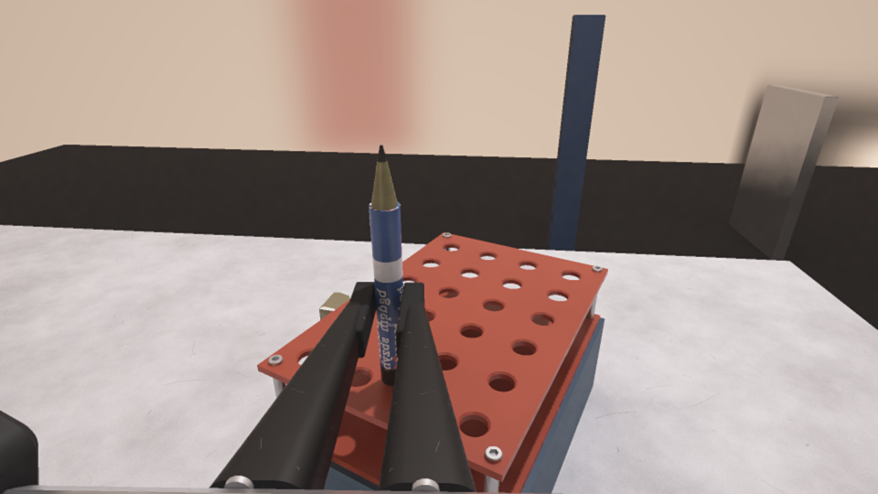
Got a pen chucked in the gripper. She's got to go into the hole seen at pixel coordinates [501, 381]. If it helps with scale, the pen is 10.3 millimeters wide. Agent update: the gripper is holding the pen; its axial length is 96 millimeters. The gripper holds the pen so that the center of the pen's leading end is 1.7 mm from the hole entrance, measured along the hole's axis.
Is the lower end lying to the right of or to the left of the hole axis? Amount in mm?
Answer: 43.9 mm left
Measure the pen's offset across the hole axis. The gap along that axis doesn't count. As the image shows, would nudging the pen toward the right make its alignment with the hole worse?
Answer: No
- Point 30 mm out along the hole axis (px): (506, 319)
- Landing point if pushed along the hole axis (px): (394, 382)
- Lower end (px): (394, 378)
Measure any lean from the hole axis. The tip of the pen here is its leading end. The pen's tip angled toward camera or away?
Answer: away
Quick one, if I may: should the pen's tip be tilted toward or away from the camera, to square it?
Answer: Toward
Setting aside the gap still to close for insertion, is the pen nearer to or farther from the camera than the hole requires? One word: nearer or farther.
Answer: nearer
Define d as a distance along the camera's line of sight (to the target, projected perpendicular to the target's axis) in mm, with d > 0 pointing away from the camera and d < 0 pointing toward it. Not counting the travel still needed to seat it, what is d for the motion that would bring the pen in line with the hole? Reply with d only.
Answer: 1.9
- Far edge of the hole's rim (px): (500, 372)
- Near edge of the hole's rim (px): (503, 390)
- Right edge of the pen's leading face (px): (404, 379)
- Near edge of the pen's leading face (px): (392, 386)
